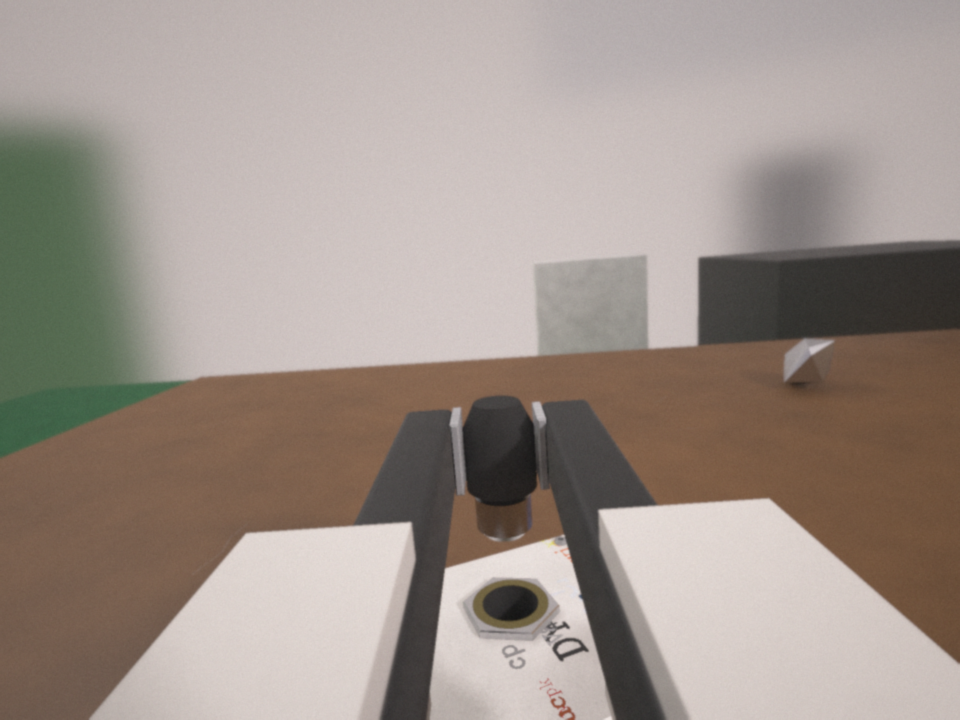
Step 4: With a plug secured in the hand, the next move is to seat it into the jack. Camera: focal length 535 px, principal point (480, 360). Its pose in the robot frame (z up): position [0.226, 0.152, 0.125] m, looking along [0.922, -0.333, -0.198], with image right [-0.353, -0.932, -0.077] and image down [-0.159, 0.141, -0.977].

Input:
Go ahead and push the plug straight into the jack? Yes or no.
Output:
Yes. It's lined up and straight, so guide it straight in.
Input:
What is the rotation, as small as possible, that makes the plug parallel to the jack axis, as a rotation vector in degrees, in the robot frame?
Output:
[0, 0, 0]
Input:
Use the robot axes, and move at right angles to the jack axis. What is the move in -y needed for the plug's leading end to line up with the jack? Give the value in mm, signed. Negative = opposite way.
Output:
-0.1
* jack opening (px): (510, 602)
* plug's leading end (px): (505, 531)
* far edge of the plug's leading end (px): (504, 521)
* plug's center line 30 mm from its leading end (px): (498, 430)
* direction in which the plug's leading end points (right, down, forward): [0.07, 0.98, 0.20]
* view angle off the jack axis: 54.0 degrees
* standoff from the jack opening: 22.6 mm
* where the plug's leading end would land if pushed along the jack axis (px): (510, 602)
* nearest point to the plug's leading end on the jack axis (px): (505, 531)
